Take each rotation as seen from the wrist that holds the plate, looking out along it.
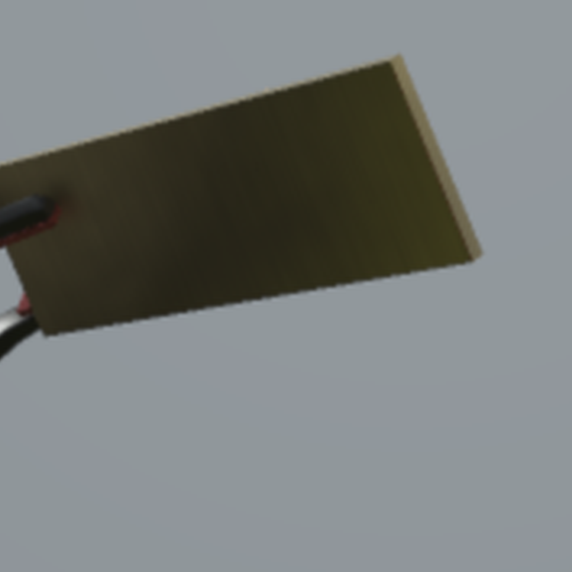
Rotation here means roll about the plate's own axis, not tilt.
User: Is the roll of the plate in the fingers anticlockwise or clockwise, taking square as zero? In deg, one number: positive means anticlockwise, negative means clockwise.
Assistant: 31.3
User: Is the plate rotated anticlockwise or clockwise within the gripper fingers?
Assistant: anticlockwise
